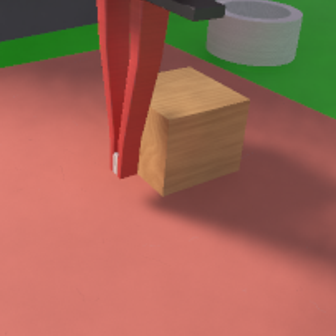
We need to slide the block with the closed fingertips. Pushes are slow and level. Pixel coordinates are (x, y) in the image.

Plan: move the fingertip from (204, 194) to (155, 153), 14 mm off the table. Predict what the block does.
It slides, and turns clockwise by about 30° (seen from above).
